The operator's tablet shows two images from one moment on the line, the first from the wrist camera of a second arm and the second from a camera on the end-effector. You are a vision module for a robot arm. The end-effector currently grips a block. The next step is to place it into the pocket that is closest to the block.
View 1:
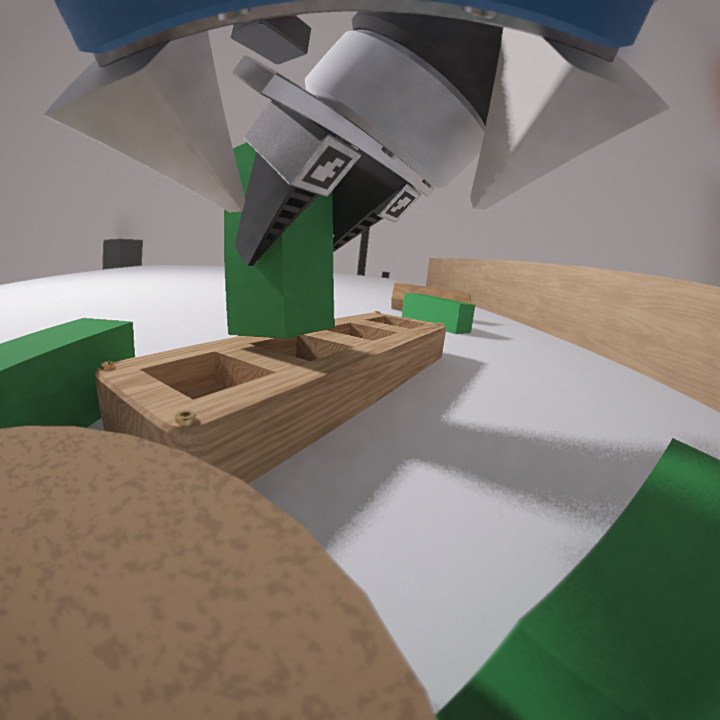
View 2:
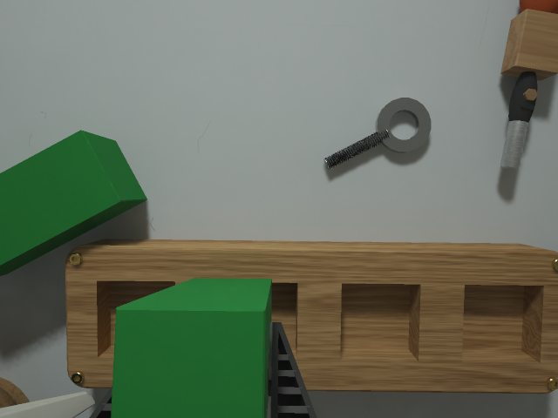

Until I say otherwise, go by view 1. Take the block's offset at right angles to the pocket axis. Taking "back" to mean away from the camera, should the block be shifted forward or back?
back

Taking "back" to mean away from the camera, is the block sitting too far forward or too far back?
too far forward

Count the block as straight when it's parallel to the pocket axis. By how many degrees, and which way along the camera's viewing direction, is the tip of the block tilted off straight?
5° toward the camera

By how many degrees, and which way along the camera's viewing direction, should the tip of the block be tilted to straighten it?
5° away from the camera

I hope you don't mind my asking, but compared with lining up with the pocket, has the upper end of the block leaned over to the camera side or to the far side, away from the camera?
Far side

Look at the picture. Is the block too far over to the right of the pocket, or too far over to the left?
left

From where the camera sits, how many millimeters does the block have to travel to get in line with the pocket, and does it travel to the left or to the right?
9.0 mm, to the right

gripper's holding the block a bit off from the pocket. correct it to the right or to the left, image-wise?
to the right

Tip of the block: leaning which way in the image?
Right

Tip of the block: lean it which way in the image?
Left
